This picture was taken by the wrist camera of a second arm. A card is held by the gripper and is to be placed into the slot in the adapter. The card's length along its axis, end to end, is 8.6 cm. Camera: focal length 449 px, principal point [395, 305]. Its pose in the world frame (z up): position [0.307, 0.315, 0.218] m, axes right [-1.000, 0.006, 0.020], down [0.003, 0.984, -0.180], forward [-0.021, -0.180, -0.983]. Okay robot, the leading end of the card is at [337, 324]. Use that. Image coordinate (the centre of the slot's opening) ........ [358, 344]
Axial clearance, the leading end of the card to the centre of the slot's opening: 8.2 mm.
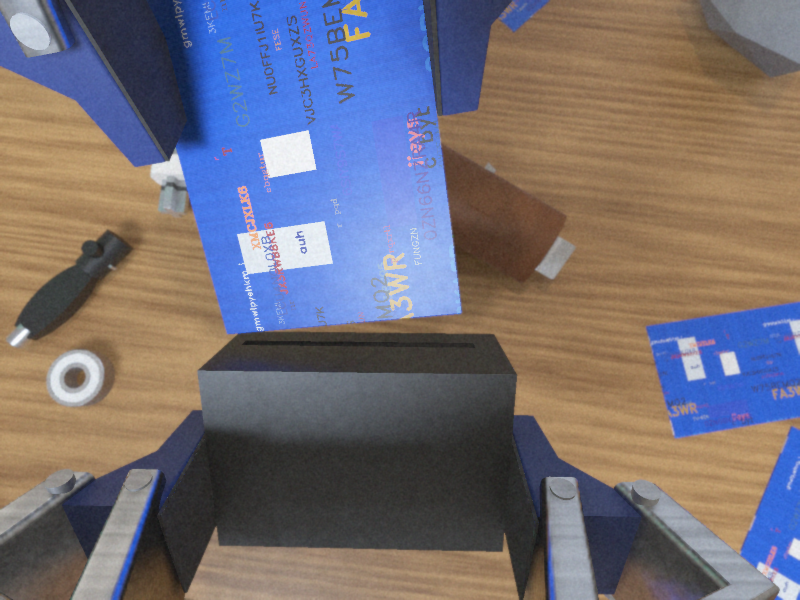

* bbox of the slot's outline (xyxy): [241, 340, 475, 347]
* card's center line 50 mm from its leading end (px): [286, 74]
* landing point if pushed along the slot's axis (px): [338, 359]
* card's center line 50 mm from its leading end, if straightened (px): [329, 70]
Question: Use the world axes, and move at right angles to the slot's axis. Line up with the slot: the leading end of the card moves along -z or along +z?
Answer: -z
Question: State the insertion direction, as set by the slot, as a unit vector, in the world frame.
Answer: [0.00, 0.90, -0.44]
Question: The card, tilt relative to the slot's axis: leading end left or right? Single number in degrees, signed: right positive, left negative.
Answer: 9
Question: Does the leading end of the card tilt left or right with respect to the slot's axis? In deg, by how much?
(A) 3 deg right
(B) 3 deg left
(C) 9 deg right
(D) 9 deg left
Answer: C
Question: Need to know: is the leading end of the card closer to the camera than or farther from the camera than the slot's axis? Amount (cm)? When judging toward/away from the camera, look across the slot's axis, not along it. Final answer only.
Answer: closer, 0.93 cm
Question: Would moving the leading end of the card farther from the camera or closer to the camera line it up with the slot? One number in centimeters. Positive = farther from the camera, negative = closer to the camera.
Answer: 0.93
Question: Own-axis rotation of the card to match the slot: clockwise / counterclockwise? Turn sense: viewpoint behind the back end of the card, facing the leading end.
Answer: counterclockwise
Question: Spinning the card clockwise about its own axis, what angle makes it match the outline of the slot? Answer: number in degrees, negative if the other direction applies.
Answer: -10
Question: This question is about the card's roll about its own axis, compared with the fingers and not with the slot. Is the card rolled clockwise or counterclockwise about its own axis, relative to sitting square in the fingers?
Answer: clockwise
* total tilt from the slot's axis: 9 deg
